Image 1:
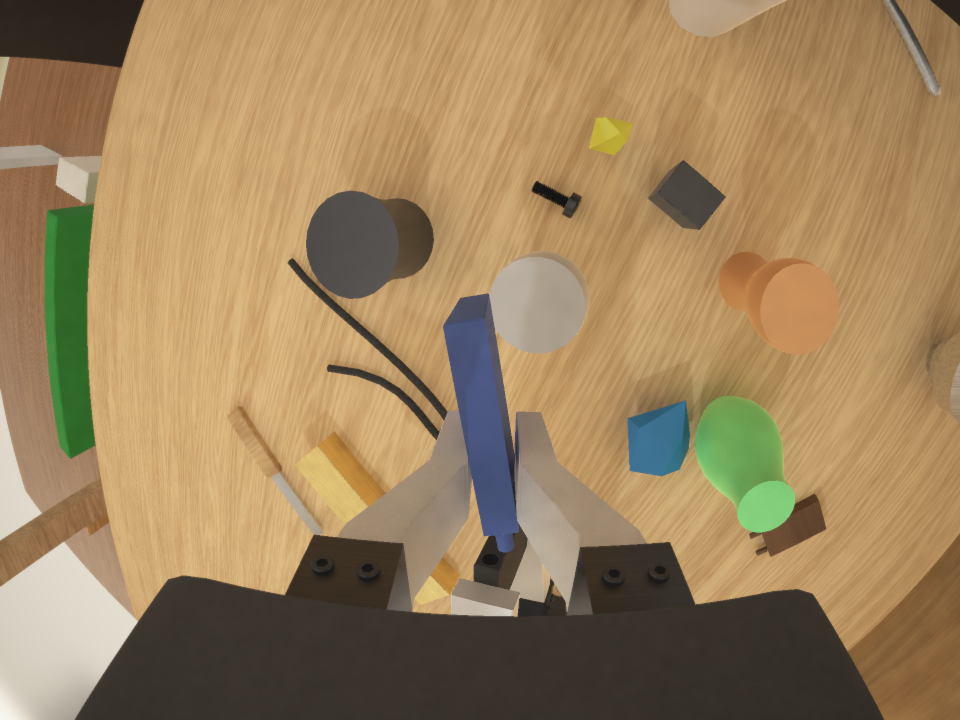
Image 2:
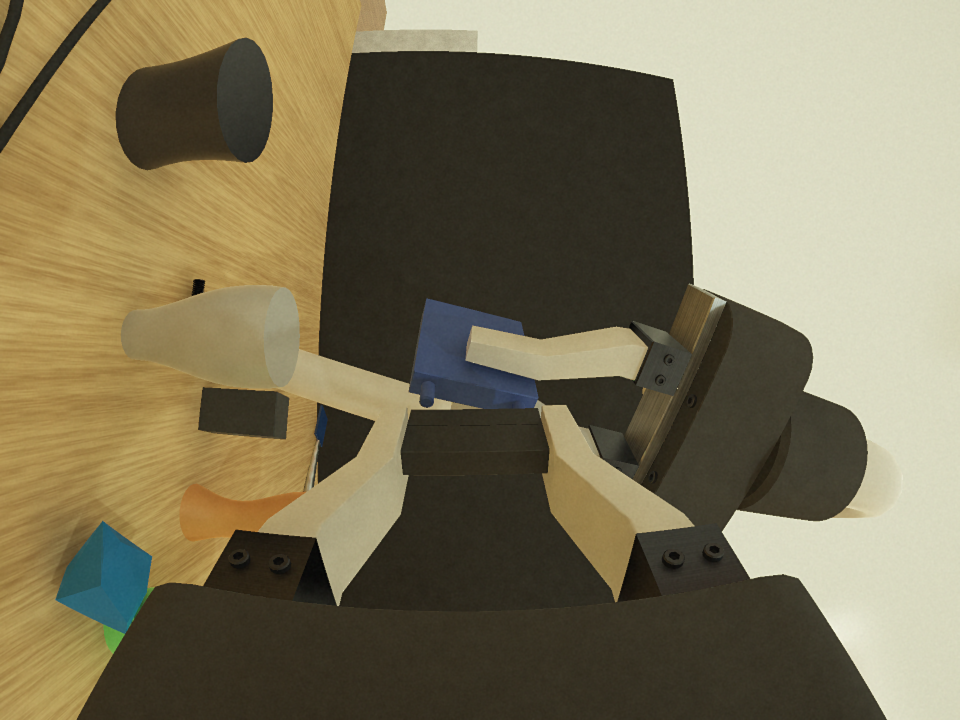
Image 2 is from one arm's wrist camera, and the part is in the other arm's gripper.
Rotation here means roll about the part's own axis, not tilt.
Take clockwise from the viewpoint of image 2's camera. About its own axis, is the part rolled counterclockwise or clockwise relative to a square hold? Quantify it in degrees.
0°
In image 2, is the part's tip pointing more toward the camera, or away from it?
toward
